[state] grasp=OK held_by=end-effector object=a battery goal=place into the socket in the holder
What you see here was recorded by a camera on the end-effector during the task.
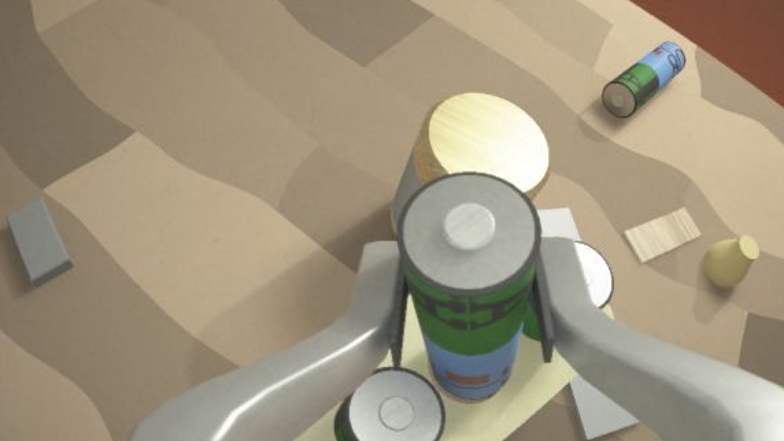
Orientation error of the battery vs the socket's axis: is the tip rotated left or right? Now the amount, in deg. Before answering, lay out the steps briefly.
Tip at (472, 361)
50 mm back along its center line: (470, 284)
If it were straight, that would be at (557, 290)
The difference has a component of 82.3 px left
At about 5.29 px/mm, that's 82.3 / 5.29 = 15.6 mm
Its rear end leans asin(15.6 / 50) = 18° that way, so its tip points right
So: 18° right

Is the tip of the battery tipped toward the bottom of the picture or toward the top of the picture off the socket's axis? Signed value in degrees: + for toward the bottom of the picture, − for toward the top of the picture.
1
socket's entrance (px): (467, 364)
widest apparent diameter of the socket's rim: 81 px
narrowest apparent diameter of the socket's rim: 74 px
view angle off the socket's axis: 23°
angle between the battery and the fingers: 65°
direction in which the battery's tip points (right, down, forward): [0.02, 0.66, 0.75]
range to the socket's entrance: 14.7 cm
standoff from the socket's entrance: 3.8 mm
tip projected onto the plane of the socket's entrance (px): (467, 364)
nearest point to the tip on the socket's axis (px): (472, 361)
